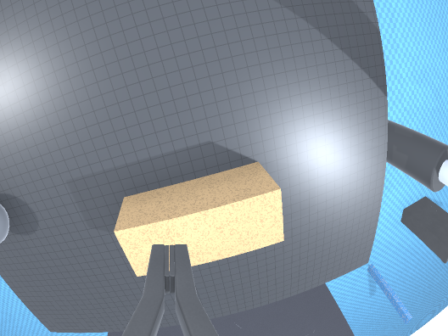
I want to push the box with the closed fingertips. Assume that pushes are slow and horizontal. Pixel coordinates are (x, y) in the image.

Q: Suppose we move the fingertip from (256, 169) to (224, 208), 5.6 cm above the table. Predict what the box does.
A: It slides, and turns clockwise by about 10° (seen from above).
